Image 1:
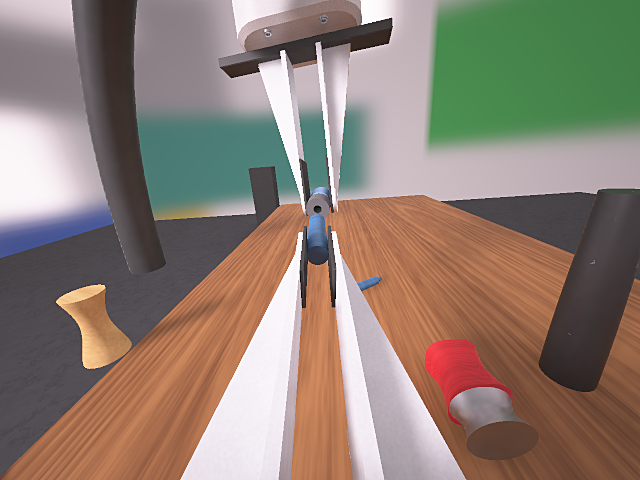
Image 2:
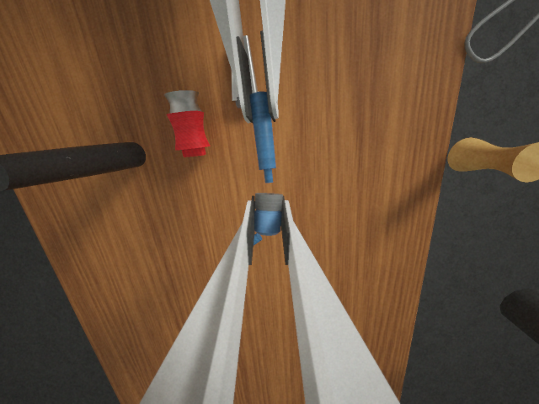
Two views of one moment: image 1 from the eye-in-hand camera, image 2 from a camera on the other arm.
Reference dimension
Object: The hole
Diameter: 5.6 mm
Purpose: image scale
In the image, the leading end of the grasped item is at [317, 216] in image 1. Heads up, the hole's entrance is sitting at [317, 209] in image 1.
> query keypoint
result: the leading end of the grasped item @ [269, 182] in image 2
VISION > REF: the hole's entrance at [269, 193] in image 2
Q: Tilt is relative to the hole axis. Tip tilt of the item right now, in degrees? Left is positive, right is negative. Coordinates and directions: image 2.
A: -9°

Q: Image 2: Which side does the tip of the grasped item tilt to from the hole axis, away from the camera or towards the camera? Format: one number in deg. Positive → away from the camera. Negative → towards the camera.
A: 2

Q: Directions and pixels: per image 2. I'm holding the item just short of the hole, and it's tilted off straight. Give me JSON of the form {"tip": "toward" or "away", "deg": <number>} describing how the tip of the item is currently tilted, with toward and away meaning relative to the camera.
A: {"tip": "away", "deg": 2}

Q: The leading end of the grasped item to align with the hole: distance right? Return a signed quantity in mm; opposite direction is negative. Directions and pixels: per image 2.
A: 0

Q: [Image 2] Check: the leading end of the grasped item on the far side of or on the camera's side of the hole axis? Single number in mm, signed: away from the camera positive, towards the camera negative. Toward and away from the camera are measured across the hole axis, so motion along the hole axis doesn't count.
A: 2
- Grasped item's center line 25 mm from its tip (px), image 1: [317, 232]
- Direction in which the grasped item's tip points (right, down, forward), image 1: [-0.01, -0.49, 0.87]
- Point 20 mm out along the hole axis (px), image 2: [270, 160]
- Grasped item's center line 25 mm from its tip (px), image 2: [264, 140]
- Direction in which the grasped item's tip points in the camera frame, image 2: [0.11, 0.98, 0.15]
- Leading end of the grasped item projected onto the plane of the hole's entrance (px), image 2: [268, 193]
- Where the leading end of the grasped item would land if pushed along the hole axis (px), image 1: [318, 212]
